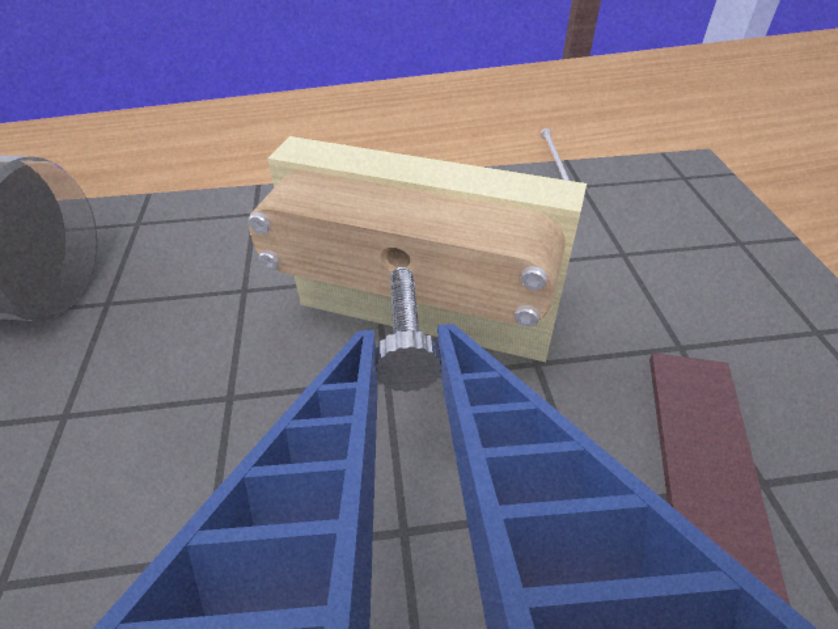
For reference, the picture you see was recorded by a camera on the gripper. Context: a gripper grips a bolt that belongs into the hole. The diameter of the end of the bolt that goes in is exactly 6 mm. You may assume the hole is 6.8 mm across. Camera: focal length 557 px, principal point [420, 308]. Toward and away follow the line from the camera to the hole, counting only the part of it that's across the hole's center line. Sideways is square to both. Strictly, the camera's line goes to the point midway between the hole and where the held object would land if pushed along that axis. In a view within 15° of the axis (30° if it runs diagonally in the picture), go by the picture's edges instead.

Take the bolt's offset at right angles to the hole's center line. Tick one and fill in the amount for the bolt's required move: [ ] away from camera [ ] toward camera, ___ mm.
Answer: Away from camera, 5.3 mm
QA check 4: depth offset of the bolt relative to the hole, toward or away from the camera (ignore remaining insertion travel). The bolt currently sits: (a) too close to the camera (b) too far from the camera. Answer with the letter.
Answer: a
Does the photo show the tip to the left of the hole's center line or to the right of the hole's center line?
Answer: right
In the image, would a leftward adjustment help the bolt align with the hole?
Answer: Yes
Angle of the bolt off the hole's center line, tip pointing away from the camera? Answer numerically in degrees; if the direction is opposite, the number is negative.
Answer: 11.5
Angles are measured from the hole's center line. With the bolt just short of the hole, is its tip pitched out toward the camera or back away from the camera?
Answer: Back away from the camera
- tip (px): [401, 275]
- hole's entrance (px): [396, 261]
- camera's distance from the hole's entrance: 15.0 cm
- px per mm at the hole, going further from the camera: 2.6
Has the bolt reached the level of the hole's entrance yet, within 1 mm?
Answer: no
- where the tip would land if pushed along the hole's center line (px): [413, 254]
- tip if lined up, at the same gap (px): [384, 282]
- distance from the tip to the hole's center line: 6.1 mm
